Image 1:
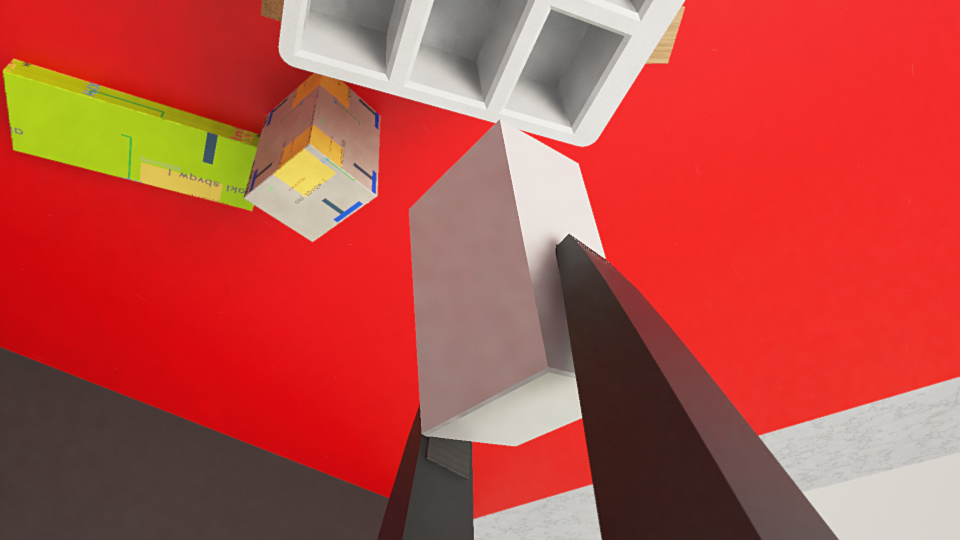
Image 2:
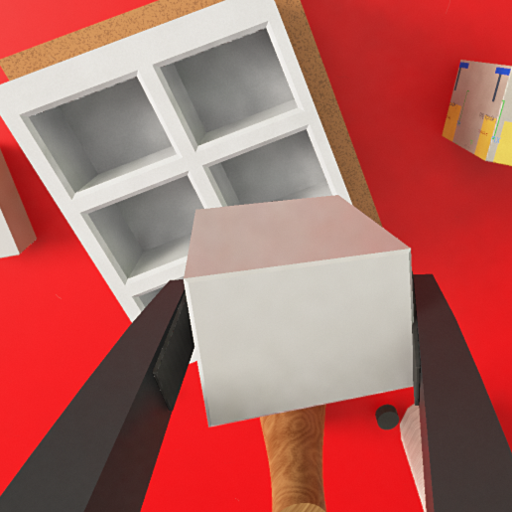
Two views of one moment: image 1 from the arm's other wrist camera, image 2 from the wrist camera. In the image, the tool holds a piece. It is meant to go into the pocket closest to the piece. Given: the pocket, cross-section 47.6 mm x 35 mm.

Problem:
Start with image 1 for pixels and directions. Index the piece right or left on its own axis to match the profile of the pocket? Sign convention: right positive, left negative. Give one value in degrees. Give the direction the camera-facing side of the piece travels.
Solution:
-17.3
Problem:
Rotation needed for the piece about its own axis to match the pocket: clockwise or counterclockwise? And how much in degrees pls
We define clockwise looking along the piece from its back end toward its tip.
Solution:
17.3° counterclockwise
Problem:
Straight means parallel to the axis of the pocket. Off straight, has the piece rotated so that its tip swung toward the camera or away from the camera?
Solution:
Toward the camera
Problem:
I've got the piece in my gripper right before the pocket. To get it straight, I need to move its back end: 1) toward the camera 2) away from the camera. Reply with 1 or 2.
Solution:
1
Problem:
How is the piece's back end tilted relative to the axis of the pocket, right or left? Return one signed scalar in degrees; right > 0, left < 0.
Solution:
0.0
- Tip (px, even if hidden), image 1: (491, 185)
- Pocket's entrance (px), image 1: (465, 45)
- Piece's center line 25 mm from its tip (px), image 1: (502, 252)
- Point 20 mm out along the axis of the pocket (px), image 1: (470, 70)
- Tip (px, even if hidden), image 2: (274, 249)
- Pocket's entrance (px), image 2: (273, 184)
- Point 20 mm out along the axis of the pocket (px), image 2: (273, 195)
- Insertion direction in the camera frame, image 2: [-0.19, -0.38, 0.91]
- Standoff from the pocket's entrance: 87.6 mm
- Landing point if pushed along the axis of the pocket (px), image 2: (272, 182)
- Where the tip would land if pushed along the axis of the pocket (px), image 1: (467, 45)
